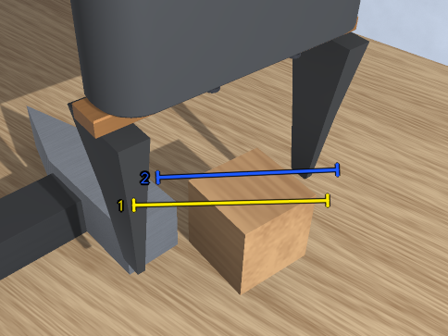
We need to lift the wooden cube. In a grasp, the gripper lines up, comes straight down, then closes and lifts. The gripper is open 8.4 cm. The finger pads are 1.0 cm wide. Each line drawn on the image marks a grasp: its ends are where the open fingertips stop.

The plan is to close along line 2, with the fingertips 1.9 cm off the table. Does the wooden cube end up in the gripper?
No.
